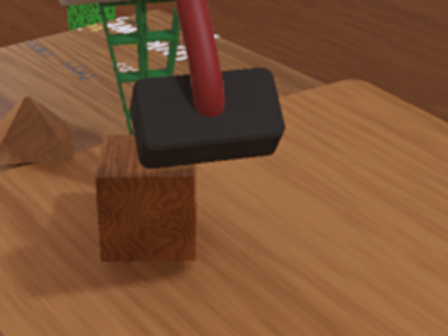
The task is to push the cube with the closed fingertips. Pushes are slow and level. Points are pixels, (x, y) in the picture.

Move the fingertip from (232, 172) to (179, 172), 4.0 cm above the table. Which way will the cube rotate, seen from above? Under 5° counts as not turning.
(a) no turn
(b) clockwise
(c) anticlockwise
a
